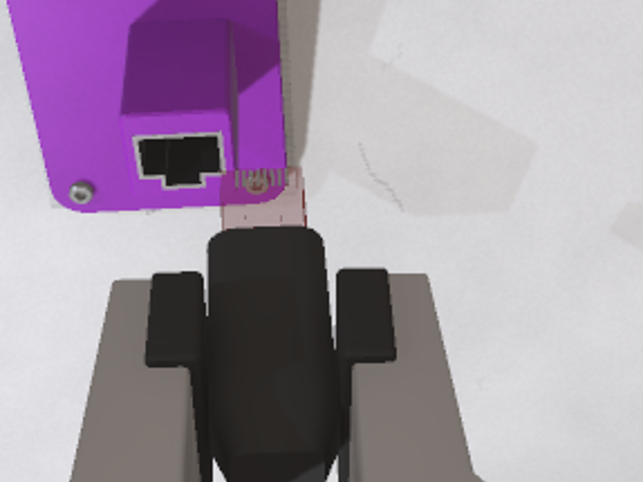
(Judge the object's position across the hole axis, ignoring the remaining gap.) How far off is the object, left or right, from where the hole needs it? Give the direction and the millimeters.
12.1 mm right
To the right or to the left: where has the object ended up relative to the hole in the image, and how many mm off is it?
To the right, 12.1 mm
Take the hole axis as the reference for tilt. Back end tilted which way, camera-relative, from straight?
Away from the camera.
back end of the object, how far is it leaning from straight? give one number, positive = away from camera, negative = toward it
+2°
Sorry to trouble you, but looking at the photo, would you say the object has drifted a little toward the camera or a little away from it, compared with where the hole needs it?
toward
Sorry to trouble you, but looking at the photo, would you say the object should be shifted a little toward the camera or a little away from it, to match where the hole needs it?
away
